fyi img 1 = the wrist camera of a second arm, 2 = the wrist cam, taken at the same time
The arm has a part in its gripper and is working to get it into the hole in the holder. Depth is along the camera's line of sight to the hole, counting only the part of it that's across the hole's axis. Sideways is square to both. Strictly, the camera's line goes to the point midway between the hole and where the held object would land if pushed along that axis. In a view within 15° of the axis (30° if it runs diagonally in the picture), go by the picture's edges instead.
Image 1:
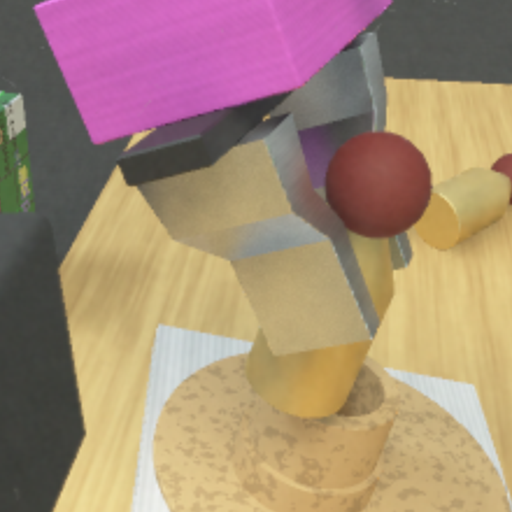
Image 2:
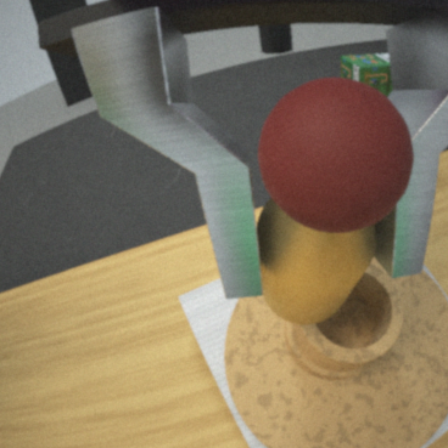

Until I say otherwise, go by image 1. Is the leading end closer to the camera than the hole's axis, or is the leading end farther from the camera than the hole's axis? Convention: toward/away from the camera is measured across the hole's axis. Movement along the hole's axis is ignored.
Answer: Closer
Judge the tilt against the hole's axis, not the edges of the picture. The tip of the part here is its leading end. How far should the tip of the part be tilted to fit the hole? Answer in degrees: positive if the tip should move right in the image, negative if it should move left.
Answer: +3°
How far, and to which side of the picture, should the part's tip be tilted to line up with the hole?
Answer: 3° to the right
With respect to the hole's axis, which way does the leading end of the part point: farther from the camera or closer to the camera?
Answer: Farther
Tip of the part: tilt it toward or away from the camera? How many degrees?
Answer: Toward, 3°
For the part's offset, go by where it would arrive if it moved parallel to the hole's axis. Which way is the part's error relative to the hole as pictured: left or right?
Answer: Left
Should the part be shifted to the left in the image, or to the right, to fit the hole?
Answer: It should be shifted to the right.
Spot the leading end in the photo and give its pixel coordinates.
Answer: (296, 380)
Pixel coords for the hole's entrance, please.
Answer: (335, 380)
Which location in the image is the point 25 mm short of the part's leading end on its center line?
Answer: (329, 301)
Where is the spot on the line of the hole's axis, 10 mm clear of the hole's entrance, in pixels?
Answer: (346, 350)
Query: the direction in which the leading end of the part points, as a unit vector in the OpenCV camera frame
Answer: [-0.34, 0.83, 0.45]
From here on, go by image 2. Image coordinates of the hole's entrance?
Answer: (353, 307)
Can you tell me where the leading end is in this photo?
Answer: (304, 282)
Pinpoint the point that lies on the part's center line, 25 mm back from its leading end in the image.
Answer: (313, 248)
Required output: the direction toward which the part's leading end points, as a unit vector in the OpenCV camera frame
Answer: [0.06, 0.48, 0.88]
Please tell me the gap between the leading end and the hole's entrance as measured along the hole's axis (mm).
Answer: 6.8
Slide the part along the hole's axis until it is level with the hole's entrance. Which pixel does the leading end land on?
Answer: (301, 290)
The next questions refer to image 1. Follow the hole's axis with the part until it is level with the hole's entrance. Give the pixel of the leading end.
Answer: (288, 401)
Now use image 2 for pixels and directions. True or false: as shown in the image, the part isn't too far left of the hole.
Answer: False
